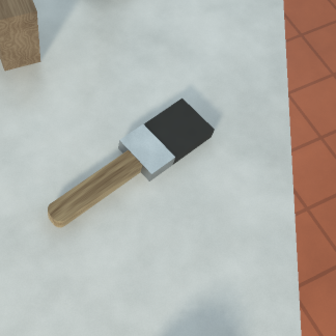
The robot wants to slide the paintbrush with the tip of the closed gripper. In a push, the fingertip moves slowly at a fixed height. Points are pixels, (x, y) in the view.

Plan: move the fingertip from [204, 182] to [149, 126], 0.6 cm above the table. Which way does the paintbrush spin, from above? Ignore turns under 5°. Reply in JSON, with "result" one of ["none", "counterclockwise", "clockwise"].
{"result": "counterclockwise"}
